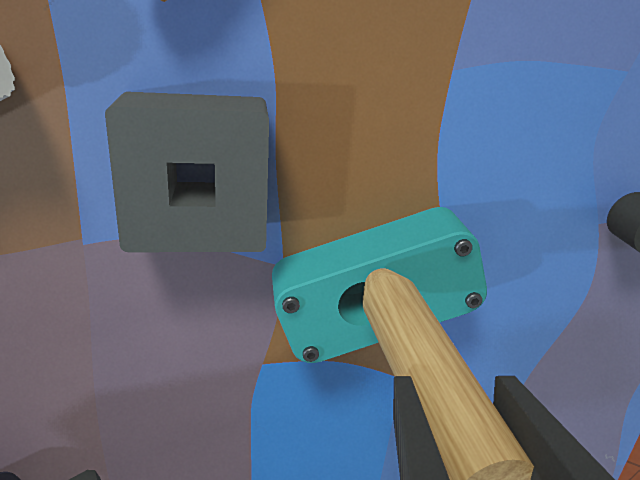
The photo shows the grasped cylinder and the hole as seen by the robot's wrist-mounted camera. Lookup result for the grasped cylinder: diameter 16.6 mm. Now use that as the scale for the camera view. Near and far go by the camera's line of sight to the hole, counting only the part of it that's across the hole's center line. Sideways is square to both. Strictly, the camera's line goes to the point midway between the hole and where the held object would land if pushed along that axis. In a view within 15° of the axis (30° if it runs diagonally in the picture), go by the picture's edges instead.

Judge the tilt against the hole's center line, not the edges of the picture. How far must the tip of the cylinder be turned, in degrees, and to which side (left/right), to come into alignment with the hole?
3 degrees, right
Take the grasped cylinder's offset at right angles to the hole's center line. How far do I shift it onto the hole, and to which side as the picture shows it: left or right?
7.4 mm to the left
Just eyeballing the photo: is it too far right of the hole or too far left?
It's too far right.
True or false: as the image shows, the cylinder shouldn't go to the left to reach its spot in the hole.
False
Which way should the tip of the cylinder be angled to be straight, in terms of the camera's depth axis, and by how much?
Away from the camera, 3°
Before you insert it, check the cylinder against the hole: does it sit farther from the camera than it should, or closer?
Closer
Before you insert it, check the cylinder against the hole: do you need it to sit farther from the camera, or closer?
Farther
